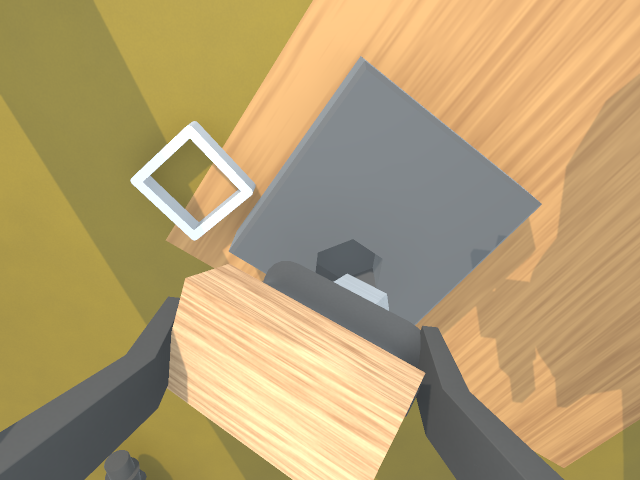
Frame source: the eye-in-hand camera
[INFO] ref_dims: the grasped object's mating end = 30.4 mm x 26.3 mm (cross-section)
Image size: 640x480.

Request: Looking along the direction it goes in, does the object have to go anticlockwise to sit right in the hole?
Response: No
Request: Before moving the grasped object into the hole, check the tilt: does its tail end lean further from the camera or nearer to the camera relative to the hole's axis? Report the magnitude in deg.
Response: 20 degrees nearer
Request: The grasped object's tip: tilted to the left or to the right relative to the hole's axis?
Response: right
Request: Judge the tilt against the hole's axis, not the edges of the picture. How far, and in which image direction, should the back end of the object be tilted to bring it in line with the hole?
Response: 22° to the right
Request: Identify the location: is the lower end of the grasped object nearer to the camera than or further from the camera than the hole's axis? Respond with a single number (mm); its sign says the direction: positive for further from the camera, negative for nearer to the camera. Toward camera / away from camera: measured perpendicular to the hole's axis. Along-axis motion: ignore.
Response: -0.7
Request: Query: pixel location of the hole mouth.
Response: (347, 271)
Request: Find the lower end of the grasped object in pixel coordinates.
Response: (354, 314)
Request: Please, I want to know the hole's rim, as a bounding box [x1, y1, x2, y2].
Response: [314, 240, 382, 300]
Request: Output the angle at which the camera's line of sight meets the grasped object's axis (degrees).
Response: 28
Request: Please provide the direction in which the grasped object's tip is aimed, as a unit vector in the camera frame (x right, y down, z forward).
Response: [0.42, -0.15, 0.89]
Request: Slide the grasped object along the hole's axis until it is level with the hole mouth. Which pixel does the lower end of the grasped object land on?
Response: (350, 270)
